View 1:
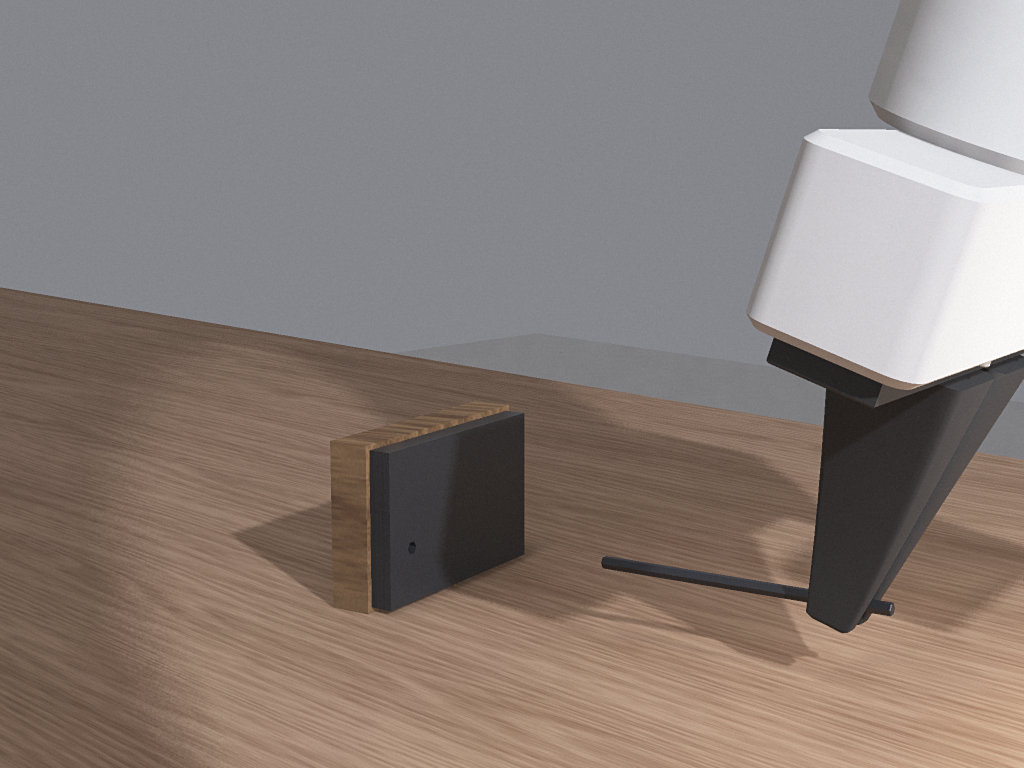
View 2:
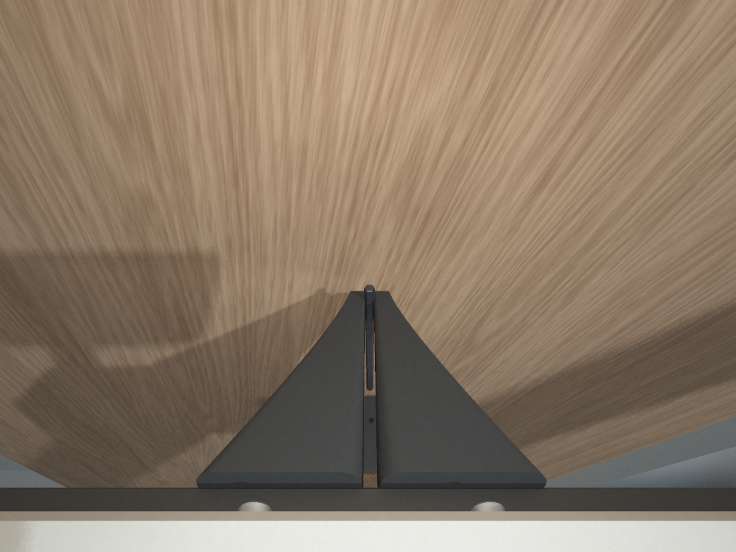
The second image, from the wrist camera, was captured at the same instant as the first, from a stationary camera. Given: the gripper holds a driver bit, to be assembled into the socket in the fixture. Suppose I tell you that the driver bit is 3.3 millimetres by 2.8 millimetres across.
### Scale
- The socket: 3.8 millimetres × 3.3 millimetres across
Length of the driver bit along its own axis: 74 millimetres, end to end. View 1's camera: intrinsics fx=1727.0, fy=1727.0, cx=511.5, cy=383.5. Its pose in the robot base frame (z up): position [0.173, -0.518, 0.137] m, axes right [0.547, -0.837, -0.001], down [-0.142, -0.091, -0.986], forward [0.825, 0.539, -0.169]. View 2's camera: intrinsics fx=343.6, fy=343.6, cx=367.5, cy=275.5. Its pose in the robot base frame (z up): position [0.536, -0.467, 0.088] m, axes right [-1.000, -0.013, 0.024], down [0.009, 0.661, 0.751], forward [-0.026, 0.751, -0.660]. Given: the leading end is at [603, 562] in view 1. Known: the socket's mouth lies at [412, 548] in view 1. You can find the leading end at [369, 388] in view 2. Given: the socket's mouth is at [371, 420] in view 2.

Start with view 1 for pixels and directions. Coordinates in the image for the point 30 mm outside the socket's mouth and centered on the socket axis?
[507, 564]
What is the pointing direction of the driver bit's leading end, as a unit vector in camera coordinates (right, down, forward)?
[-0.85, -0.09, 0.52]
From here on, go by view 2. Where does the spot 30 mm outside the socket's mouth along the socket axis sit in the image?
[371, 401]
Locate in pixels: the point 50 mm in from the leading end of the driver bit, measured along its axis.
[369, 330]
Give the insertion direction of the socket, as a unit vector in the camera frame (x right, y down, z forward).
[0.00, 0.66, 0.75]
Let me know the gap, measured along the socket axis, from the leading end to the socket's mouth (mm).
58 mm
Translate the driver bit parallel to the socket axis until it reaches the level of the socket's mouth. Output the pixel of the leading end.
[369, 428]
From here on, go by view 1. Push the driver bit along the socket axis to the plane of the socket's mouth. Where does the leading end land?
[414, 530]
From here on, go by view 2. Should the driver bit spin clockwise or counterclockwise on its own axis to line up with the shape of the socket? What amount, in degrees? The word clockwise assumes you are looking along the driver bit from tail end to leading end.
Hard to tell from this view: probably between 19.0° clockwise and 12.0° counterclockwise. I'd look again from closer, or from another side.
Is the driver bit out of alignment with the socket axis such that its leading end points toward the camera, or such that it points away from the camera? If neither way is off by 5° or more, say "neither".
neither
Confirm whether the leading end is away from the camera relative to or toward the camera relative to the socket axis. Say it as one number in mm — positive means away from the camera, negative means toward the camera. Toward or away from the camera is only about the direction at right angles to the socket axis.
-5
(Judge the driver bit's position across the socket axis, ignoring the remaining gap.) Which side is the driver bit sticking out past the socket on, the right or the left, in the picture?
left
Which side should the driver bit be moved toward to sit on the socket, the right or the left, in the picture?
right
